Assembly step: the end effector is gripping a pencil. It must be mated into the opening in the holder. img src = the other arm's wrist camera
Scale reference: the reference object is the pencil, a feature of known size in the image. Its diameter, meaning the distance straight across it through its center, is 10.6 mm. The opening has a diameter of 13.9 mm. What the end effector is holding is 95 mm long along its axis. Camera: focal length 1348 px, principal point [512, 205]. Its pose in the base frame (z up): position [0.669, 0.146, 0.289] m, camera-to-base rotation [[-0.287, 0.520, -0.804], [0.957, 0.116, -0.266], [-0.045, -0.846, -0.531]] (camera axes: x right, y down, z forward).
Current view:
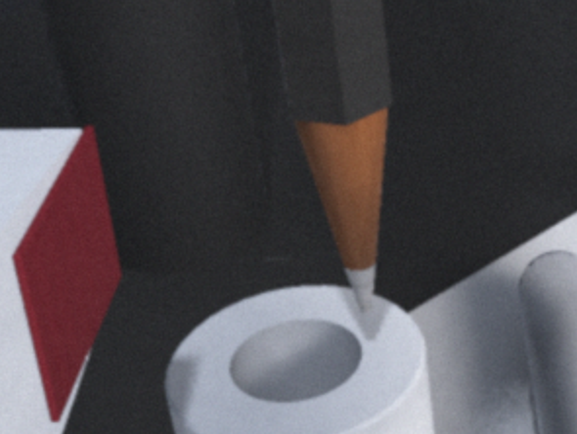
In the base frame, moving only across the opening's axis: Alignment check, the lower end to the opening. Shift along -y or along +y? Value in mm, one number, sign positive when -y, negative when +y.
7.8

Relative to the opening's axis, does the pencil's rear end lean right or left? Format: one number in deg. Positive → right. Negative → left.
0

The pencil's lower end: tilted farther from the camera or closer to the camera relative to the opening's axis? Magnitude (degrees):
0°

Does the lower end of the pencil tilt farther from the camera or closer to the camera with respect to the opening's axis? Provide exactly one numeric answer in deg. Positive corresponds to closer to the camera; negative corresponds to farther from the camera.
0

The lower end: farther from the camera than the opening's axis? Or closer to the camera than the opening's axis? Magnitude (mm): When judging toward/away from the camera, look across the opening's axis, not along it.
Closer, 2.0 mm

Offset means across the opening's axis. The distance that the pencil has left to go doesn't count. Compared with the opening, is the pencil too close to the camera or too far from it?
Too close

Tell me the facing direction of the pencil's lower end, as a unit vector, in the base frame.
[0.00, 0.00, -1.00]

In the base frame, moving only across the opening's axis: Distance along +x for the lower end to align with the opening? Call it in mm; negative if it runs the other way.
1.9

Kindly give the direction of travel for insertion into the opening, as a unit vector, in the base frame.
[0.00, 0.00, -1.00]
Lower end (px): [365, 310]
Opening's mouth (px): [296, 359]
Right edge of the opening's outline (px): [361, 348]
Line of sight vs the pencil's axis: 54°
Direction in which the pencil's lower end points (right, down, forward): [0.05, 0.85, 0.53]
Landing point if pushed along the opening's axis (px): [372, 358]
